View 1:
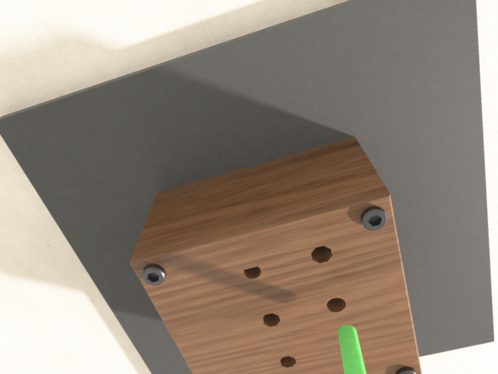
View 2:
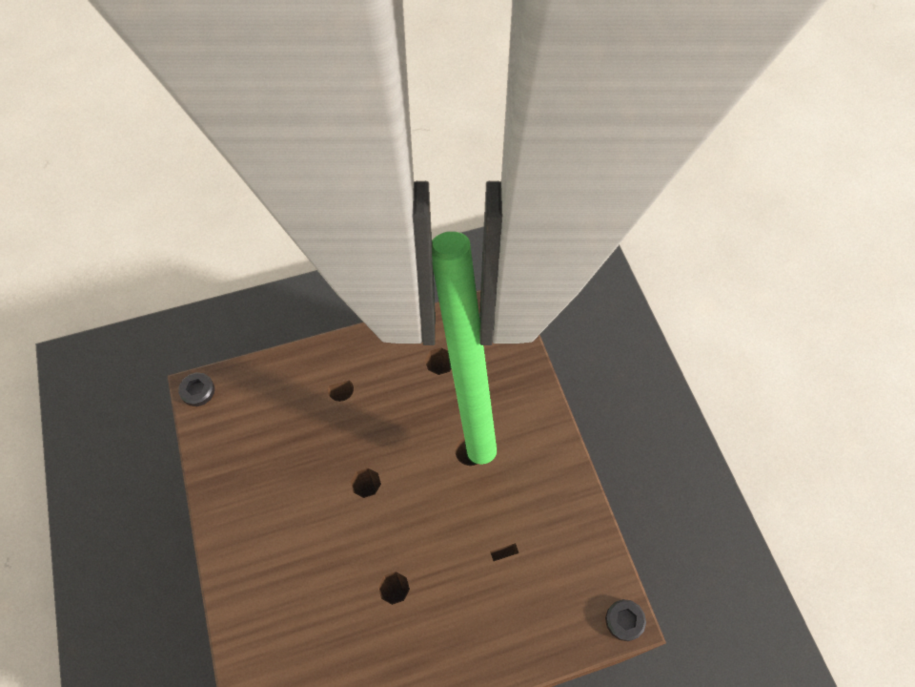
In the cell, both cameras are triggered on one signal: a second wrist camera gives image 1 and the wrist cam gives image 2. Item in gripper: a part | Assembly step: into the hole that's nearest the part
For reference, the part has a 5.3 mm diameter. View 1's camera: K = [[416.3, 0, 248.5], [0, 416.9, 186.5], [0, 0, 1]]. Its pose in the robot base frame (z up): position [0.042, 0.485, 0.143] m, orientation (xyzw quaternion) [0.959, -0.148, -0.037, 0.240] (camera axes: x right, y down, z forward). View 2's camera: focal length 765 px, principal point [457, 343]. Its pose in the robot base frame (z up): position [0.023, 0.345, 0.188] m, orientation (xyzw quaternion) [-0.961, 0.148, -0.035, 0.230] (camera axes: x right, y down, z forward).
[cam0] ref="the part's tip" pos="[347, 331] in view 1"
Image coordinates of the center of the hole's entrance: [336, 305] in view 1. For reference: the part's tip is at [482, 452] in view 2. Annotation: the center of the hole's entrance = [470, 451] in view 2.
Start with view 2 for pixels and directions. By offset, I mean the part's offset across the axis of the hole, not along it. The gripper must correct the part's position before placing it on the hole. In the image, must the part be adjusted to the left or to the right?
To the left
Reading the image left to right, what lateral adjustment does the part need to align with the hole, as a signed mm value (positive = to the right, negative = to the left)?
-2 mm
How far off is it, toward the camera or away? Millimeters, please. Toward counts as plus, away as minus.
+3 mm
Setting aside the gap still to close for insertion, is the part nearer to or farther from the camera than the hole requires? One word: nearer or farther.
nearer
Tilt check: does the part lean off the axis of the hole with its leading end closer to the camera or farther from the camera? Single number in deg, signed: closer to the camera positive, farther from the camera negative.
11
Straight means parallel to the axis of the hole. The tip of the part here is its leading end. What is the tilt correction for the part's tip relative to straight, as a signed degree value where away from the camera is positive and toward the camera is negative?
+11°
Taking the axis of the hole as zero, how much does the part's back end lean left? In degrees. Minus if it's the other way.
7
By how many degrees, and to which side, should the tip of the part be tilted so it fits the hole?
7° to the left
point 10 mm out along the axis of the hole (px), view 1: [342, 330]
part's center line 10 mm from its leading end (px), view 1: [351, 354]
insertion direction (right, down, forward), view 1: [0.00, -0.47, 0.88]
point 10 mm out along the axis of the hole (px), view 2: [471, 433]
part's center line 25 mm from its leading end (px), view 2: [469, 370]
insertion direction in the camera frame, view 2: [0.00, 0.45, 0.89]
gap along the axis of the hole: 8 mm
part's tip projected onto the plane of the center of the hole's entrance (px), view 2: [481, 465]
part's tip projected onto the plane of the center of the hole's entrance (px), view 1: [341, 312]
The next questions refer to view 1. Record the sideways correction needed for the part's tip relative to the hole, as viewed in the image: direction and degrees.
Left, 3°
